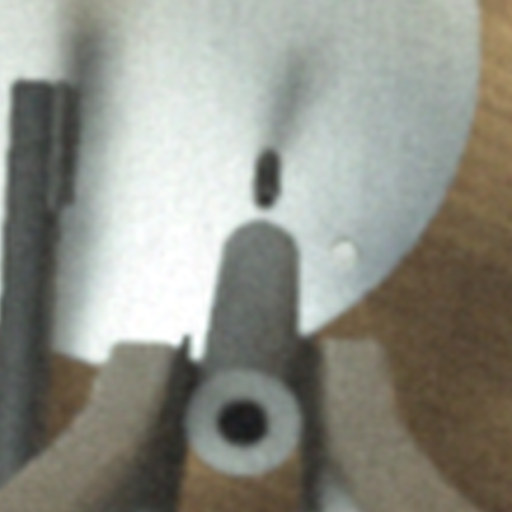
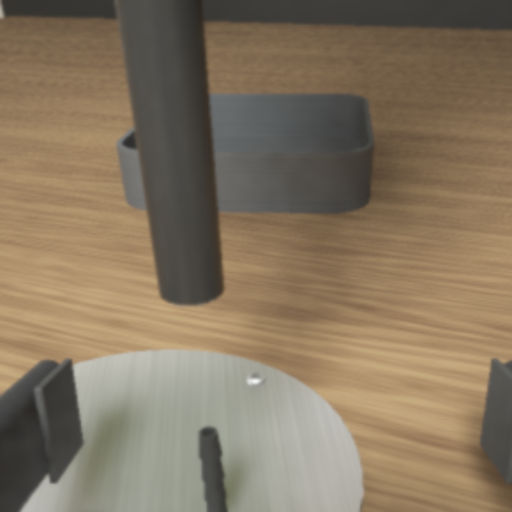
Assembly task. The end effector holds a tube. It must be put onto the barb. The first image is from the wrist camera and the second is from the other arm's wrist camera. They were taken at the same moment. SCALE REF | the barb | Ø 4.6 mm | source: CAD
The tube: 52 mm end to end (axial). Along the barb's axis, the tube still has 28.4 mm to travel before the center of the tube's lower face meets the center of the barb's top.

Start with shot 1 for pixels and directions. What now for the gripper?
It's lined up and straight, so slide it straight on.

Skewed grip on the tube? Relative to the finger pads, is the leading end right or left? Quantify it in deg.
0°
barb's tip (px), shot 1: (264, 199)
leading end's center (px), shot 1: (259, 257)
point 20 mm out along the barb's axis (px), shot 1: (260, 238)
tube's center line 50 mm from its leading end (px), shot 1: (243, 416)
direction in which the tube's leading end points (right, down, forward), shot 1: [0.02, -0.32, 0.95]
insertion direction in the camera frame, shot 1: [0.03, -0.32, 0.95]
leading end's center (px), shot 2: (192, 291)
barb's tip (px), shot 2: (208, 432)
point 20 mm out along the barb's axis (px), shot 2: (197, 338)
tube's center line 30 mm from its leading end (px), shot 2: (167, 73)
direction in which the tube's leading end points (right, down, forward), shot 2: [0.01, 0.79, 0.61]
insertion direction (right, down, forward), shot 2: [0.01, 0.79, 0.61]
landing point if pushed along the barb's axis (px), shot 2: (208, 432)
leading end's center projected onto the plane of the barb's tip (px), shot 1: (265, 200)
